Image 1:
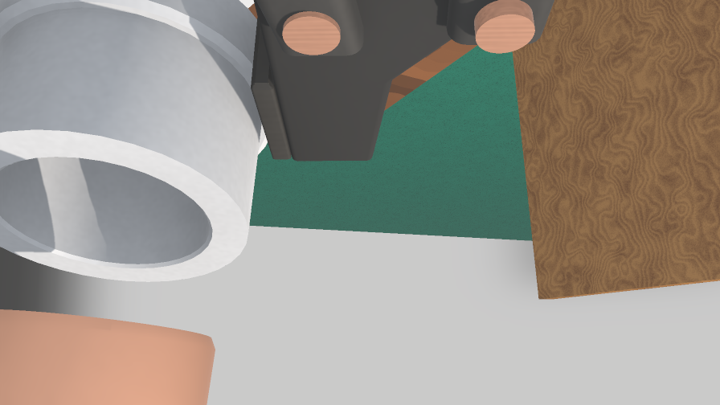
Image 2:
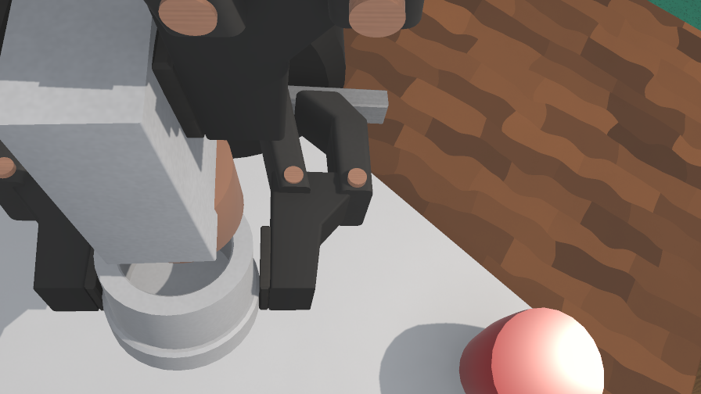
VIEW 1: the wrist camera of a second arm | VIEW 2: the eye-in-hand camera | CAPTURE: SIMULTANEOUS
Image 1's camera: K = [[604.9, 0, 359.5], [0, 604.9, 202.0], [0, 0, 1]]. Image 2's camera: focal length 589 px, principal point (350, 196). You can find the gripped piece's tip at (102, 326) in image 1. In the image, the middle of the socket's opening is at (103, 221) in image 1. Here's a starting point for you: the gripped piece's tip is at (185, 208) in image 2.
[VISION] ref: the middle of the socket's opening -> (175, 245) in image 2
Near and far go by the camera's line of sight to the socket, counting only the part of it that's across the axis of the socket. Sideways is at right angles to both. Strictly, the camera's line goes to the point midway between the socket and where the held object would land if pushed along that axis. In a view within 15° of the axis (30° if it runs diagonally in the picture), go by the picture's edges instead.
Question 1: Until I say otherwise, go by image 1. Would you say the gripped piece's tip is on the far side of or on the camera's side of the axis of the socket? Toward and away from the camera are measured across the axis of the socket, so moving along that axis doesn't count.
Camera's side

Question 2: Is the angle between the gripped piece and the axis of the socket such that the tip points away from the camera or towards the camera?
Towards

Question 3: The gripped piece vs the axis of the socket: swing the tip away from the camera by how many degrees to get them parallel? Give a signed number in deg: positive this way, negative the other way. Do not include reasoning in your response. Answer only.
15

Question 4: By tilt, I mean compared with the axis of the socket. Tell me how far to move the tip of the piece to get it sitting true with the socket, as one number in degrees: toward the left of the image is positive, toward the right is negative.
-2°

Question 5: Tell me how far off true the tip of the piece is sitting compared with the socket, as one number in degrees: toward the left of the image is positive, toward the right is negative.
2°

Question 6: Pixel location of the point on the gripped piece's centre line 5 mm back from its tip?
(90, 381)

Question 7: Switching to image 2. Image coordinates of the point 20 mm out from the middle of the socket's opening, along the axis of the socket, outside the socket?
(163, 182)

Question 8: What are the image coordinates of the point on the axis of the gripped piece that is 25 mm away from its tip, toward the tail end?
(151, 145)

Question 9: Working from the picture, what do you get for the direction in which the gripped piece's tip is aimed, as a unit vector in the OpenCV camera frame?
[-0.06, 0.38, 0.92]

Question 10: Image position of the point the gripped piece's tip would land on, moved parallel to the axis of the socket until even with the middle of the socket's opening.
(190, 243)

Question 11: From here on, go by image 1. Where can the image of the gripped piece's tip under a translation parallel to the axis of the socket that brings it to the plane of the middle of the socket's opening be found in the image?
(128, 218)
